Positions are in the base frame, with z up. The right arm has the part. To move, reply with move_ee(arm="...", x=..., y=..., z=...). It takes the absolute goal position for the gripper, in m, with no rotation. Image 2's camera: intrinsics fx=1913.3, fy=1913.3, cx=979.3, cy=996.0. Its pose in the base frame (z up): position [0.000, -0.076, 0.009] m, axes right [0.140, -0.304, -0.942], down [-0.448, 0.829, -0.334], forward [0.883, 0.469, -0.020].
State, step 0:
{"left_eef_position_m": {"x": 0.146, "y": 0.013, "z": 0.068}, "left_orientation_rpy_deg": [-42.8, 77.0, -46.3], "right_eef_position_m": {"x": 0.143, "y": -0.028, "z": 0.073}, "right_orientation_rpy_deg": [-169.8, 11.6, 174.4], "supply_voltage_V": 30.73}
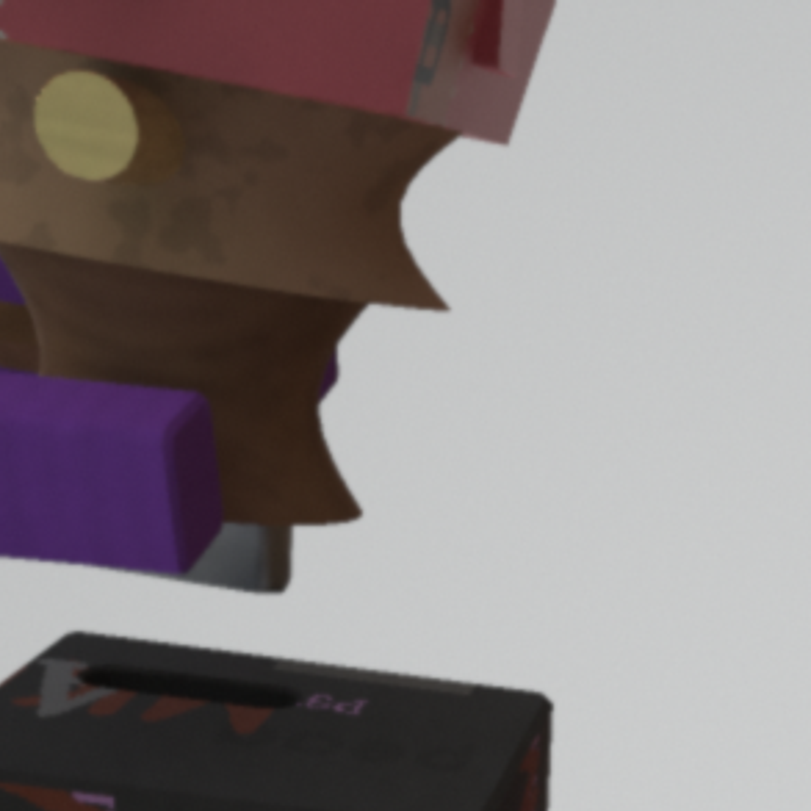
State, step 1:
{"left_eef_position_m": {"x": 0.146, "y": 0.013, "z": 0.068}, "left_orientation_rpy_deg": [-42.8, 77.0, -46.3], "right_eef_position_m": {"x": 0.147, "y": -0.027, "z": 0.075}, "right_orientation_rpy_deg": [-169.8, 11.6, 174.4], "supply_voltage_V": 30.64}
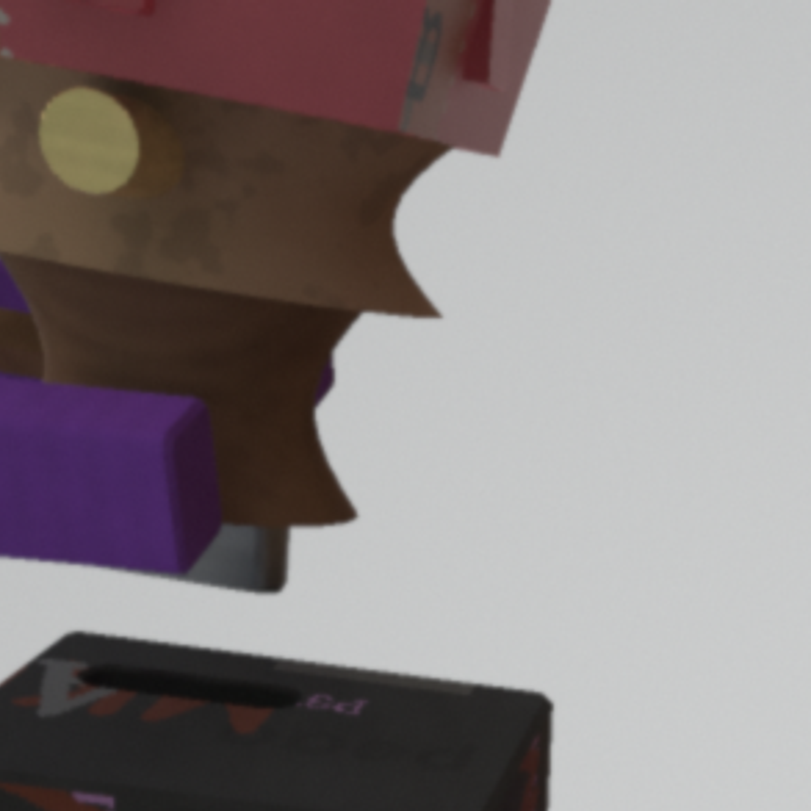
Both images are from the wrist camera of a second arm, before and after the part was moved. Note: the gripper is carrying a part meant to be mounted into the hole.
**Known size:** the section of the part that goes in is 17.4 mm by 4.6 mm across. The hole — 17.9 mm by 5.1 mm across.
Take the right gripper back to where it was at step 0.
move_ee(arm="right", x=0.143, y=-0.028, z=0.073)

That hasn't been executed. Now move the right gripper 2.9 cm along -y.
move_ee(arm="right", x=0.147, y=-0.056, z=0.075)

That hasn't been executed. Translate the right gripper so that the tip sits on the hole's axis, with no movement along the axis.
move_ee(arm="right", x=0.150, y=-0.027, z=0.076)

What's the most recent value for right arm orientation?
[-169.8, 11.6, 174.4]
